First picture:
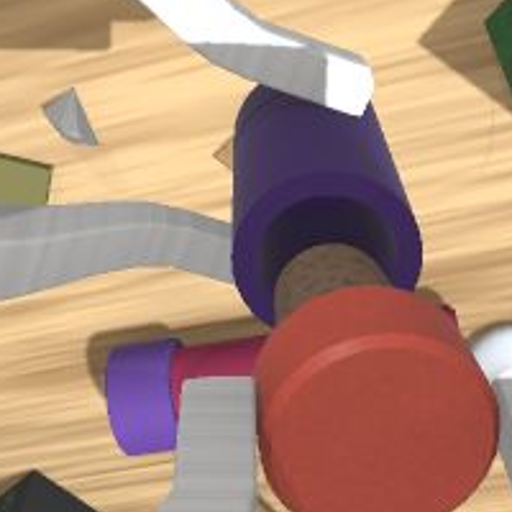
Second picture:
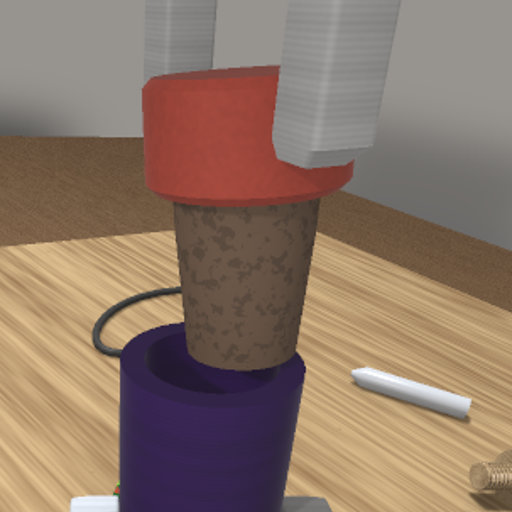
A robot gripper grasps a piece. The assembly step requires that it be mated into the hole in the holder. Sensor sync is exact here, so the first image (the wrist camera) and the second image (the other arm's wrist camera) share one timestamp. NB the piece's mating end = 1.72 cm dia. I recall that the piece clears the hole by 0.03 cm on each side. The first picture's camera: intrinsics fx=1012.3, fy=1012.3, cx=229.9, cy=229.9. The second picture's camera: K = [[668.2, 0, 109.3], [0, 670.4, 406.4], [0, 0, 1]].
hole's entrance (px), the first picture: (326, 259)
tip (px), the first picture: (330, 295)
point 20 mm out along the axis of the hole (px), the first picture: (340, 342)
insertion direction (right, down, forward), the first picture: [0.01, -0.42, 0.91]
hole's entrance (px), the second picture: (211, 359)
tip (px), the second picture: (240, 347)
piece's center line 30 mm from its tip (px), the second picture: (248, 103)
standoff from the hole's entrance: 0.8 mm
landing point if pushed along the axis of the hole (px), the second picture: (240, 352)
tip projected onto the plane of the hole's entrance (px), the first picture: (329, 292)

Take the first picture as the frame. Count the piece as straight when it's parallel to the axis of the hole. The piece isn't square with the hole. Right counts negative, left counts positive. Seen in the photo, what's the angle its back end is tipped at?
-5°

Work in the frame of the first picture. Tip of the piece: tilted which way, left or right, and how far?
5° to the left

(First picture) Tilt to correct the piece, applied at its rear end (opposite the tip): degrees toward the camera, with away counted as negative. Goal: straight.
-2°

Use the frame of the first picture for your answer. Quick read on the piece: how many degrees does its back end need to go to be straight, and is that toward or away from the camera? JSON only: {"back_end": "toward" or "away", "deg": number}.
{"back_end": "away", "deg": 2}

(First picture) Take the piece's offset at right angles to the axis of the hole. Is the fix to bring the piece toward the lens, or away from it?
Toward the lens, 4.7 mm.

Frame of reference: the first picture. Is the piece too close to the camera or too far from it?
Too far

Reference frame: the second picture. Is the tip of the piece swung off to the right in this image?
Yes.

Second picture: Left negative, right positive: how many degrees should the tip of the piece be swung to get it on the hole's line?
-4°
